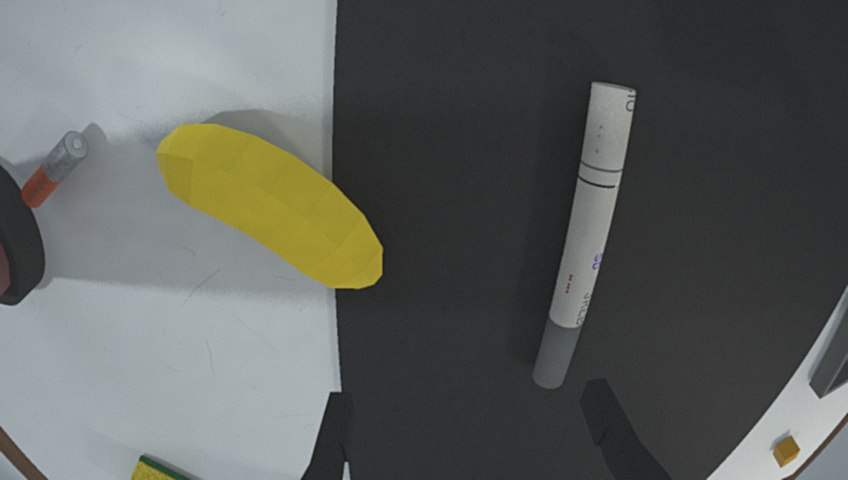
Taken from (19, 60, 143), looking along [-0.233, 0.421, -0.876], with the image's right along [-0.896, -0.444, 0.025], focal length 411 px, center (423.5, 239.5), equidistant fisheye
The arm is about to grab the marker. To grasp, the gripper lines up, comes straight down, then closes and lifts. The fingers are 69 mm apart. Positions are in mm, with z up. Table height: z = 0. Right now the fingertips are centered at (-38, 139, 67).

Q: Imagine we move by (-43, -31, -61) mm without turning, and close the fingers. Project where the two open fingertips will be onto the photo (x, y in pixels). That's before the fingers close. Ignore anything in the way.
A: (498, 264) and (647, 259)

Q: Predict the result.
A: It's held firmly, and lifts cleanly.

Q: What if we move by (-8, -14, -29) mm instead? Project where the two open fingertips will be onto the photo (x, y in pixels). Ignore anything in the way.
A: (399, 317) and (596, 309)

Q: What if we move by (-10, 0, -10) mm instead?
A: (385, 387) and (594, 374)

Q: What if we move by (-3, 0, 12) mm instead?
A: (359, 438) and (600, 422)
